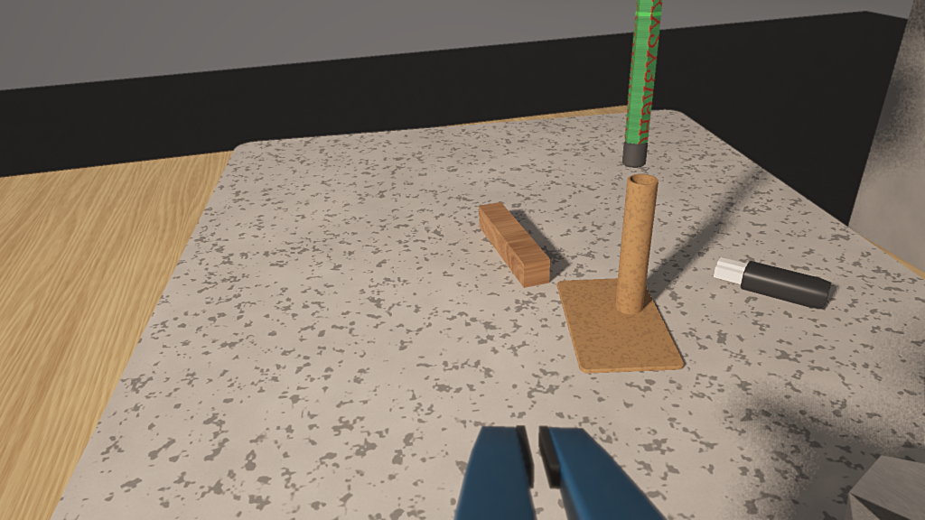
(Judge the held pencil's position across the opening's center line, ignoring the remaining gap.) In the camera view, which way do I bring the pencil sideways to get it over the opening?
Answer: To the right

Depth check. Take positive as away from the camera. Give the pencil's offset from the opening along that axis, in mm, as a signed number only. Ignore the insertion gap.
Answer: -2.1

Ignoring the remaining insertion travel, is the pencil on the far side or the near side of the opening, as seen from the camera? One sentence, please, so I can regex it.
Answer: It is on the near side.

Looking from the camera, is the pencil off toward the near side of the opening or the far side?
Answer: Near side

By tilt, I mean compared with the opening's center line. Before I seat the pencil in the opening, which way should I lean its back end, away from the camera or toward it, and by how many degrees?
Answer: Toward the camera, by 4 degrees.
